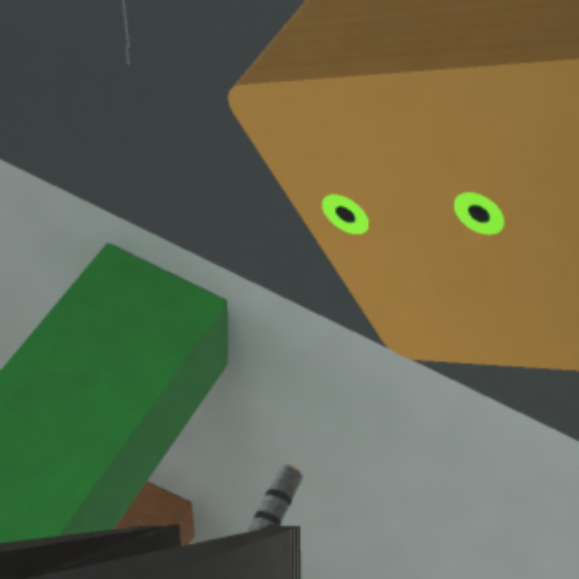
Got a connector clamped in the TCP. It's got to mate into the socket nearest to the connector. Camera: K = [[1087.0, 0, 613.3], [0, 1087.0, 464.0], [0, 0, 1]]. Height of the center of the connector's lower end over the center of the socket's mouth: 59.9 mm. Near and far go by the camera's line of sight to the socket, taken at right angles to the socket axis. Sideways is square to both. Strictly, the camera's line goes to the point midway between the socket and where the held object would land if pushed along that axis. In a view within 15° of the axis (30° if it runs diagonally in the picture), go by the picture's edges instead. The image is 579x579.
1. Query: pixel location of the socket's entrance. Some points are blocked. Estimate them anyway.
(479, 213)
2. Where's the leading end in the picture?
(292, 470)
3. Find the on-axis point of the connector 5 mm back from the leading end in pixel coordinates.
(277, 501)
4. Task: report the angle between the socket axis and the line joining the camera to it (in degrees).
51°
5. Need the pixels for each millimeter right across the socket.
6.1
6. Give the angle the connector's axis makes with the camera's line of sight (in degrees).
64°
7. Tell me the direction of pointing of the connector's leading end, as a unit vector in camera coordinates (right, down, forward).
[0.25, -0.81, 0.53]
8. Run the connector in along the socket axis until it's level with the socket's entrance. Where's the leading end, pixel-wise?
(469, 179)
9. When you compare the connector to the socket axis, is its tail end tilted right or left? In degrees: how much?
right, 5°
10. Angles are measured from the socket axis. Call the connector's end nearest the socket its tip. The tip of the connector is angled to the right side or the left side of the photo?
It is angled to the left side.
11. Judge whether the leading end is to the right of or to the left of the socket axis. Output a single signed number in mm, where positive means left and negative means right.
+4
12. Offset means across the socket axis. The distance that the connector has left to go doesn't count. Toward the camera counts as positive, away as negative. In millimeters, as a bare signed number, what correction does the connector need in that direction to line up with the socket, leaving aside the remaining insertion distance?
-6
